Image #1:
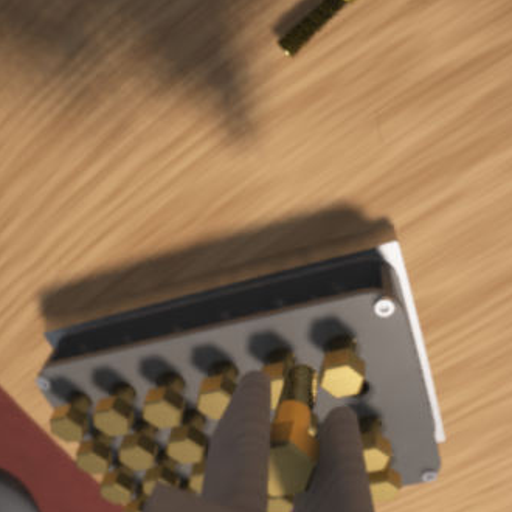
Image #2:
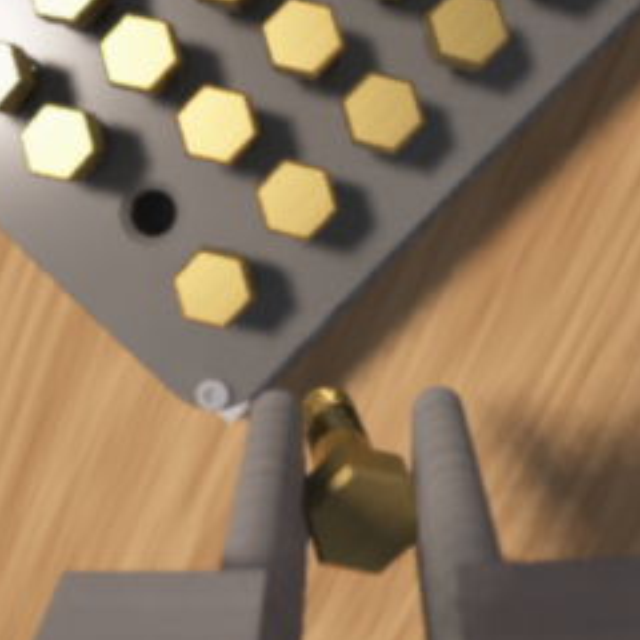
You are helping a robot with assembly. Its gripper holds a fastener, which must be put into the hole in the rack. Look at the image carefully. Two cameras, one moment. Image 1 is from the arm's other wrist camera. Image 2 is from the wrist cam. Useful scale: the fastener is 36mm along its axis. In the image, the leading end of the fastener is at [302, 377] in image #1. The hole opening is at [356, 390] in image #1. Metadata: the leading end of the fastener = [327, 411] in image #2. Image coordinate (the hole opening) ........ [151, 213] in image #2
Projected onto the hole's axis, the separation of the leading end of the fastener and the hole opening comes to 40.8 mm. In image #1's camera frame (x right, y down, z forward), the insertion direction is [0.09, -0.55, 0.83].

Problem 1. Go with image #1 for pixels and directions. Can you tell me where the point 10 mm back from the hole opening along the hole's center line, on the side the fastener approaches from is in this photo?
[356, 411]

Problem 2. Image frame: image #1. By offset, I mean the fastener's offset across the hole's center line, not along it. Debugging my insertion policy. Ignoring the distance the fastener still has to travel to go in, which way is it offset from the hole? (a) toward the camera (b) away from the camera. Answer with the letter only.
a

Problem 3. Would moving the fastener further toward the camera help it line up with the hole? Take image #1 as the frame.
No

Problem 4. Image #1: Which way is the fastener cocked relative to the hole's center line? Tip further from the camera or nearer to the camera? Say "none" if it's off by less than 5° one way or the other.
Further

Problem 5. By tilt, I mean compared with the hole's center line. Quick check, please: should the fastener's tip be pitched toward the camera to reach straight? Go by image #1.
Yes

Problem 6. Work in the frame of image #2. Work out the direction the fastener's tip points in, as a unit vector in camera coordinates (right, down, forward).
[-0.14, -0.35, 0.93]

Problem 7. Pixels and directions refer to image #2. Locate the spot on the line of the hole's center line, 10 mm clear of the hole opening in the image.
[140, 213]

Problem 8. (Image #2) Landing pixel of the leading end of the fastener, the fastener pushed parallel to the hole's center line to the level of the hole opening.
[333, 365]

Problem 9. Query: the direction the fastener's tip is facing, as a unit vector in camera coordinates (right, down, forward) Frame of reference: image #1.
[0.14, -0.38, 0.92]

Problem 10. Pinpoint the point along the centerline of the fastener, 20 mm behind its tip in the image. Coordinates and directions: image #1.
[290, 424]

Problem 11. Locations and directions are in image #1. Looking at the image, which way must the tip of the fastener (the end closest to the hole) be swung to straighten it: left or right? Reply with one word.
left

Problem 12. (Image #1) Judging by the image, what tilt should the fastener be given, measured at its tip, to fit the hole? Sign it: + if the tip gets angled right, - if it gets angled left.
-3°

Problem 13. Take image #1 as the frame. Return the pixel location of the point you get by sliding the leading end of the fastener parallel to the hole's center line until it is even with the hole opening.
[310, 286]
